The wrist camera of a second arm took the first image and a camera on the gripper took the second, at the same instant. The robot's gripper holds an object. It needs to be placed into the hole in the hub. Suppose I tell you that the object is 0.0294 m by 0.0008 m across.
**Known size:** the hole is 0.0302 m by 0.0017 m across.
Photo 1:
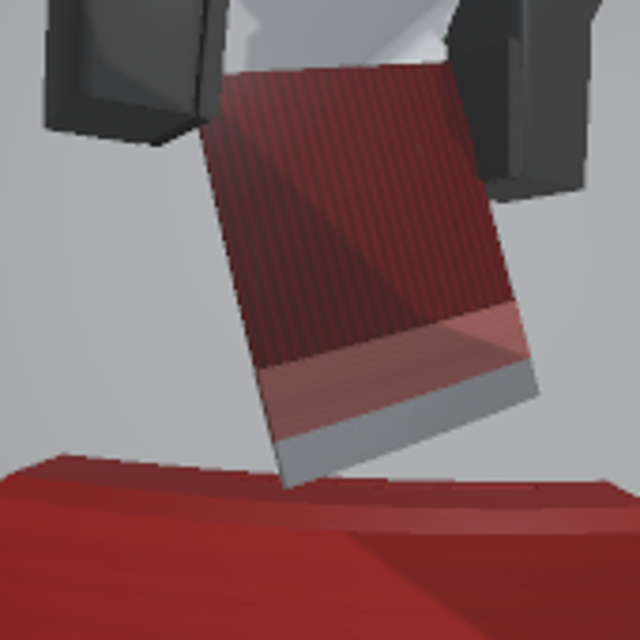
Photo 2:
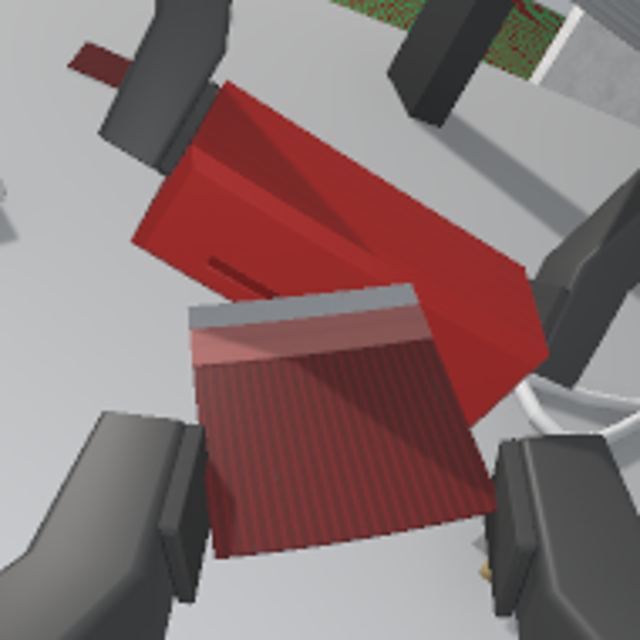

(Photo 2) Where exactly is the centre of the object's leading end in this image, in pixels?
(301, 298)
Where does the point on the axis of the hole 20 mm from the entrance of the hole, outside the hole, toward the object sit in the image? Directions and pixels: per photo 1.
(392, 282)
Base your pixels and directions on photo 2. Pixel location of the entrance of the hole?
(302, 314)
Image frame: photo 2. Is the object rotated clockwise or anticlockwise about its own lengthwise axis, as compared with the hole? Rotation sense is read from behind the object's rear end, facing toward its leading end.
anticlockwise
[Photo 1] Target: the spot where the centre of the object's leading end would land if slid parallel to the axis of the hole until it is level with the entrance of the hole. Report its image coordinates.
(422, 497)
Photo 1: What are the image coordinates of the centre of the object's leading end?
(425, 439)
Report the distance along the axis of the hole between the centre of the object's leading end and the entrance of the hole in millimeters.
5.4 mm
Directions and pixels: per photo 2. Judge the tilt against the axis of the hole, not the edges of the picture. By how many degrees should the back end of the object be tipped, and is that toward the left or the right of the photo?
16°, toward the left.
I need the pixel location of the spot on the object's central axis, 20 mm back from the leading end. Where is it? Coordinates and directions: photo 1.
(371, 226)
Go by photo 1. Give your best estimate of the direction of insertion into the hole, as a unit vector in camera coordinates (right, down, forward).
[-0.05, 0.98, -0.17]
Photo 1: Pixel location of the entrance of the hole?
(382, 484)
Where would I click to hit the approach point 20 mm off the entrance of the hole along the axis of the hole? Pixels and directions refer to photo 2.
(287, 415)
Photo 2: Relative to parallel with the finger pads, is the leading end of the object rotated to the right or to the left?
left
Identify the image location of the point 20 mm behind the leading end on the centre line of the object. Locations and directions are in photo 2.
(331, 420)
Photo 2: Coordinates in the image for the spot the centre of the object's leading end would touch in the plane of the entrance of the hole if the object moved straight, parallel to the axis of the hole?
(304, 274)
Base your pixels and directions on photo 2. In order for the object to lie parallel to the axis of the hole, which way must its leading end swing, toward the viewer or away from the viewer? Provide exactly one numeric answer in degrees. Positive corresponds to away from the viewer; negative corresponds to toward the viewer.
+6
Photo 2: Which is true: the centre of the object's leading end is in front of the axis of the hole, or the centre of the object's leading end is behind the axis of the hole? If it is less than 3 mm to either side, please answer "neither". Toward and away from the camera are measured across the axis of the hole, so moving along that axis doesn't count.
in front
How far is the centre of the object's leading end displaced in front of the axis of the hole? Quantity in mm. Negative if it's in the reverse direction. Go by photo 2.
+7.0
